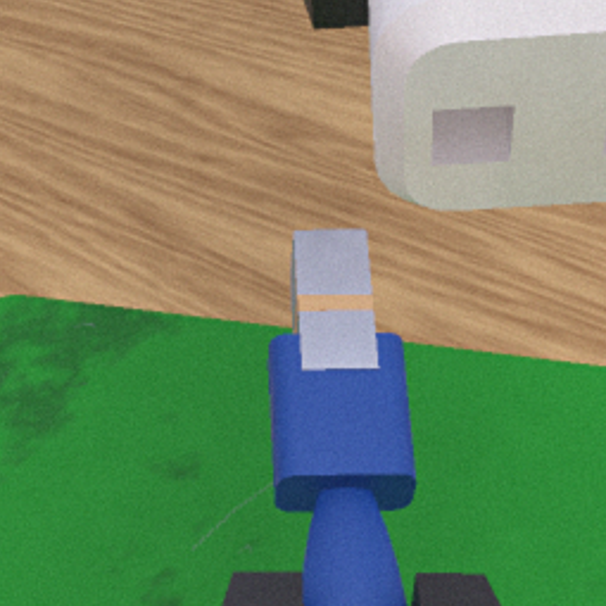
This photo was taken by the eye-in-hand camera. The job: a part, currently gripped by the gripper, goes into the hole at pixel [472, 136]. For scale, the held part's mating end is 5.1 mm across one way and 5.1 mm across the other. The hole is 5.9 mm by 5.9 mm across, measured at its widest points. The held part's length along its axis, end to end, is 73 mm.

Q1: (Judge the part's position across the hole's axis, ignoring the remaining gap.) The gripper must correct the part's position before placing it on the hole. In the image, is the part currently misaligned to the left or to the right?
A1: To the left
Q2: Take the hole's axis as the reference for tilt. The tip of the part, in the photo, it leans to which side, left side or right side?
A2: left
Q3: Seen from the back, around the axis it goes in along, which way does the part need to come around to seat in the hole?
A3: Counterclockwise
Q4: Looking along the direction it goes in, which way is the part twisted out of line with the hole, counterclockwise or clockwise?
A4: It's twisted 7° clockwise out of line.
